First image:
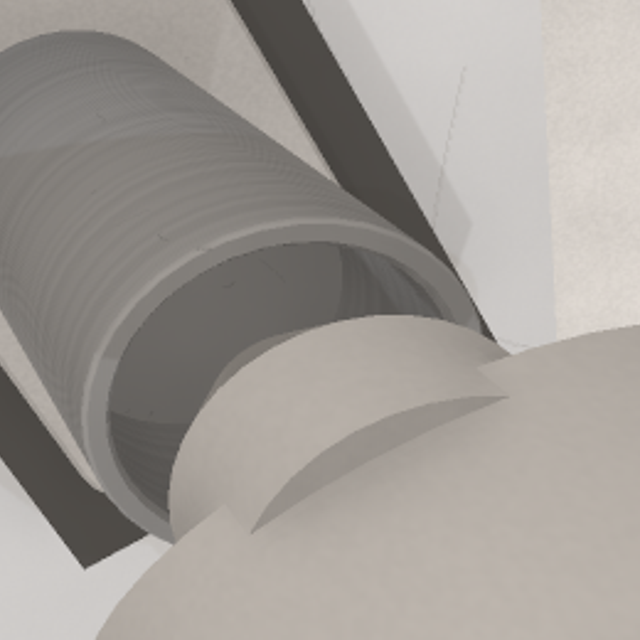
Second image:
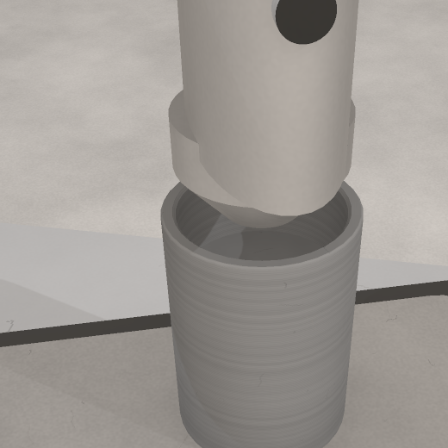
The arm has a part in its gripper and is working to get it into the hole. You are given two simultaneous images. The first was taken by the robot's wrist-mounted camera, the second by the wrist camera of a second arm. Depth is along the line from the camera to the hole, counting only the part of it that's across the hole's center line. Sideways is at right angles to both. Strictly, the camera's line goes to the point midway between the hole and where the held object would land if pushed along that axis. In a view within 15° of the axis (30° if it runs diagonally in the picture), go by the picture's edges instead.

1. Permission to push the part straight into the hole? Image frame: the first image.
Yes. It's lined up and straight, so slide it straight in.
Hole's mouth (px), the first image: (284, 400)
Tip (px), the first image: (286, 400)
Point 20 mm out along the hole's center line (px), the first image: (457, 592)
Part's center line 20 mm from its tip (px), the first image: (460, 593)
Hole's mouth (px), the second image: (261, 207)
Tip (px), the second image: (261, 205)
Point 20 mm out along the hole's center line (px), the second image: (261, 100)
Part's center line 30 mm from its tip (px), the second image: (261, 38)
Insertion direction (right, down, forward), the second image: [0.02, 0.76, 0.65]
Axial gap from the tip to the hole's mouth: 0.2 mm
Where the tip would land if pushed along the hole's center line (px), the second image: (261, 206)
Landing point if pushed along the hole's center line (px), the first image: (285, 399)
